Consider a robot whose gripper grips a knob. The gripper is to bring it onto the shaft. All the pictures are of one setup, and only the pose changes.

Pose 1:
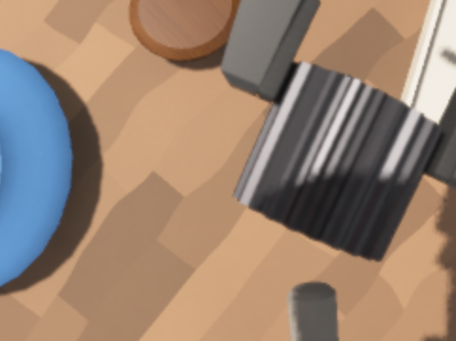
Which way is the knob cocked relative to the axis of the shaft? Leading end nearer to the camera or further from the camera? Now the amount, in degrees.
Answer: 3° nearer
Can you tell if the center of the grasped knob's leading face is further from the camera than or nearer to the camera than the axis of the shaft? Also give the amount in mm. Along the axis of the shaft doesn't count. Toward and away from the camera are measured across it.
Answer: 1.6 mm nearer
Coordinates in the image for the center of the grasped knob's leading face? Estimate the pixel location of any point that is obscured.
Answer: [308, 225]

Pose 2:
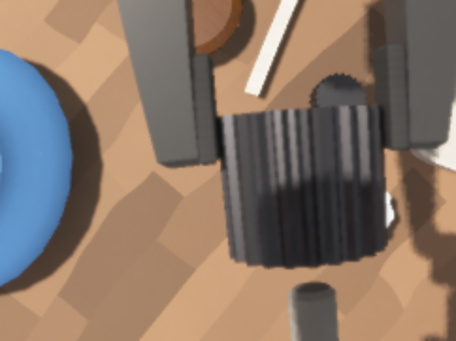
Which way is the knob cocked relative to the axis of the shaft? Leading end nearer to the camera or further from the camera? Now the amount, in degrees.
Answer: 0°
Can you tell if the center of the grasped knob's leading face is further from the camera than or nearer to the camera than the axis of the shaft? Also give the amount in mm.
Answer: 0.0 mm
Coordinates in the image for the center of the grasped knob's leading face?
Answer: [308, 247]

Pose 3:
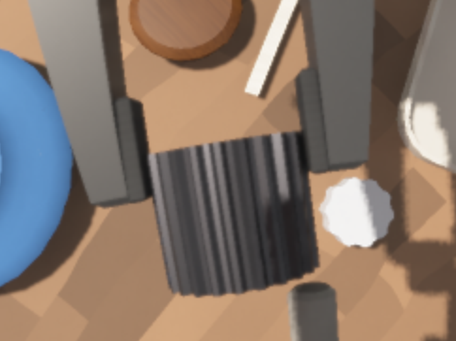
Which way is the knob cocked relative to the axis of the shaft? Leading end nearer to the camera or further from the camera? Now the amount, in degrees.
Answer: 2° nearer
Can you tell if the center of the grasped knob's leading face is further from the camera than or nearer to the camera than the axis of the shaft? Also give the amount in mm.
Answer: 2.2 mm further
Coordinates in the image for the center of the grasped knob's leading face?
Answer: [244, 273]

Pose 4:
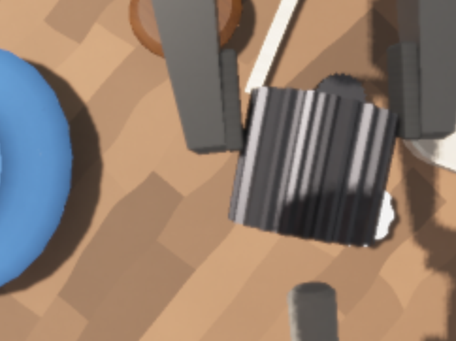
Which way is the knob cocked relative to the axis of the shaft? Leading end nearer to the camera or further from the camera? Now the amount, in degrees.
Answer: 5° nearer
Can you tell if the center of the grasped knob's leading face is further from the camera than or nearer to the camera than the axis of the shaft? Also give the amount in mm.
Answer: 5.9 mm further
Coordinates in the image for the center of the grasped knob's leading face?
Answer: [301, 229]

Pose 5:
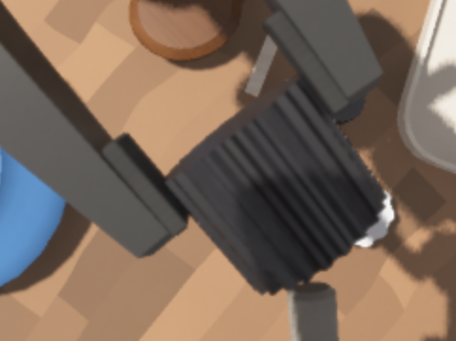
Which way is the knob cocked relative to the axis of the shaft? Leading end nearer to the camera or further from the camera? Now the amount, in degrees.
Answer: 10° further
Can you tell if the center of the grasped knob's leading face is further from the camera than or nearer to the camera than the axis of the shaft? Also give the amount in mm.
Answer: 2.2 mm nearer
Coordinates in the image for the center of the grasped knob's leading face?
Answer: [317, 238]

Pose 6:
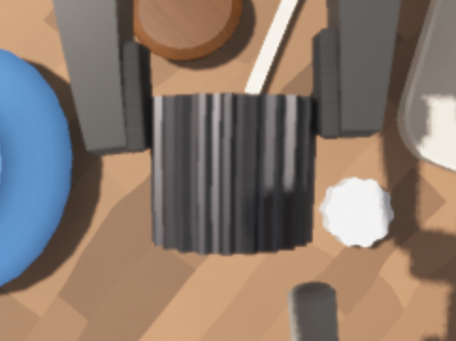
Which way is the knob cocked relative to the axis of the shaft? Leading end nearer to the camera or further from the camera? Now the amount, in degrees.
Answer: 1° nearer
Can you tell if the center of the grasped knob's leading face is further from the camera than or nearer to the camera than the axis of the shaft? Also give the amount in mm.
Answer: 0.5 mm nearer
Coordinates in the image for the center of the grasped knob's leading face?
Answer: [232, 237]

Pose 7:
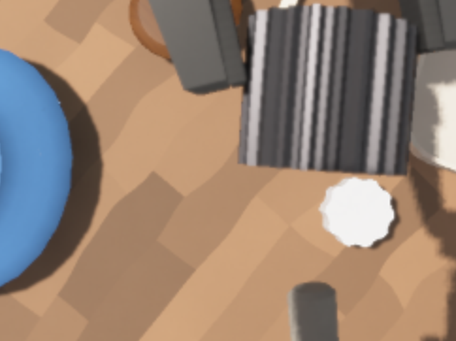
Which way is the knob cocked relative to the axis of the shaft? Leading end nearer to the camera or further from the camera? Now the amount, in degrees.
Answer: 3° nearer
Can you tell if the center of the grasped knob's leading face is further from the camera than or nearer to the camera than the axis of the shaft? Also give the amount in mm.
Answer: 2.6 mm nearer
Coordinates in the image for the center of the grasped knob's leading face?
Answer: [322, 167]

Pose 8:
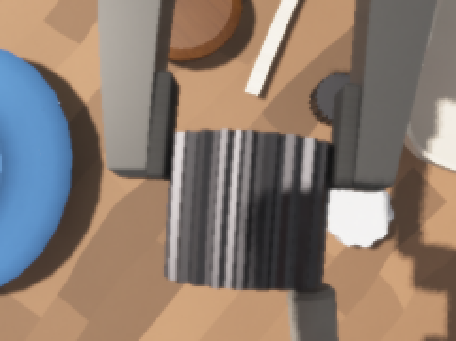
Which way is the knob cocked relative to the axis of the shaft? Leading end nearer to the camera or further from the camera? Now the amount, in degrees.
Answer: 9° nearer
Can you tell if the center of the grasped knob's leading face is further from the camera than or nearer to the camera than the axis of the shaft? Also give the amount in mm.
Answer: 1.3 mm nearer
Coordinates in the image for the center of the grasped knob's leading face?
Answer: [243, 278]
